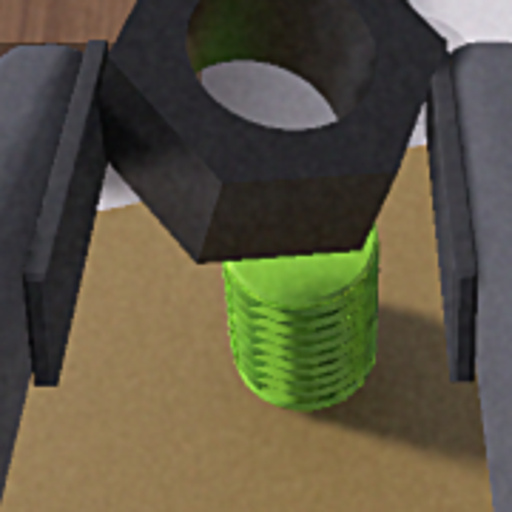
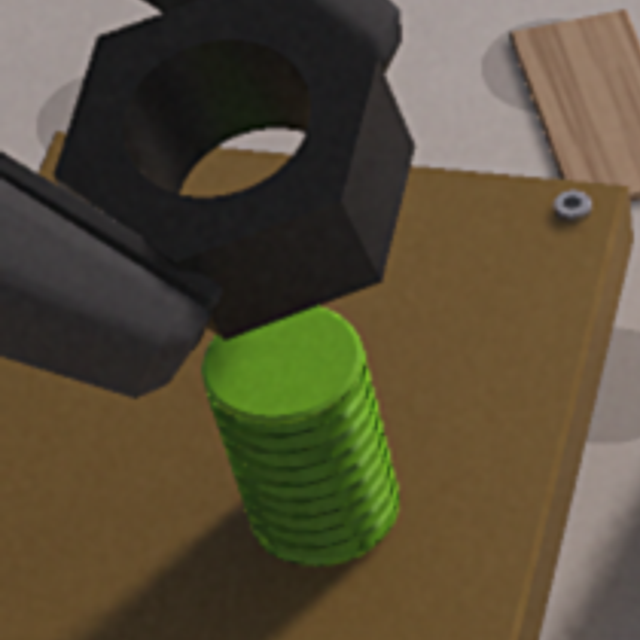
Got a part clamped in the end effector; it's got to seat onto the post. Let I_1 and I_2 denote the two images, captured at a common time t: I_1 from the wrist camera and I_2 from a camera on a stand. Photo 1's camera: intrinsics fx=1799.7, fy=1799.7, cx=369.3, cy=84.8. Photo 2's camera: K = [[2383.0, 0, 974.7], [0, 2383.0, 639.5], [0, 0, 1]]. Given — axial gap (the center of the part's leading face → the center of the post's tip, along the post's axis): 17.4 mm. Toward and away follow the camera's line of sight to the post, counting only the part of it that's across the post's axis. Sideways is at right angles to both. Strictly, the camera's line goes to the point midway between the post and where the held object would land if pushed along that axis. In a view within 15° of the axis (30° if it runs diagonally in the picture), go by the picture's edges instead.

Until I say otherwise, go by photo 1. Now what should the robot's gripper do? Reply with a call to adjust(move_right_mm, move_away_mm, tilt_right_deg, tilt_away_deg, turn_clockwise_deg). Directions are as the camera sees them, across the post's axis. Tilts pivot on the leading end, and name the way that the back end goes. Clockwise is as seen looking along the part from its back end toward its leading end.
adjust(3.8, -0.3, -13, 1, 0)
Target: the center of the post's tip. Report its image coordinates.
(299, 234)
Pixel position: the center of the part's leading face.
(253, 135)
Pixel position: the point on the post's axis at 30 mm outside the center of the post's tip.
(292, 52)
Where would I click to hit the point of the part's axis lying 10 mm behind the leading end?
(274, 72)
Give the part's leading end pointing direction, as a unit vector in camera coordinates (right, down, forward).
[-0.23, 0.56, 0.79]
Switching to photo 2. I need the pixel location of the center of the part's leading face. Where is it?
(264, 203)
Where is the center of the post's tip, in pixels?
(281, 358)
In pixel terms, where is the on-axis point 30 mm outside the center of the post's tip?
(213, 128)
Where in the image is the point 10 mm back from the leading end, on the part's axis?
(230, 140)
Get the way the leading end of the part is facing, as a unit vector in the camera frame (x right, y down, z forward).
[0.03, 0.39, 0.92]
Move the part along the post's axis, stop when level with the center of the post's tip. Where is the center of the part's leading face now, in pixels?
(300, 331)
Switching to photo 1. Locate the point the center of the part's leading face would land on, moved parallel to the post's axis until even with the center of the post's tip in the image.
(261, 234)
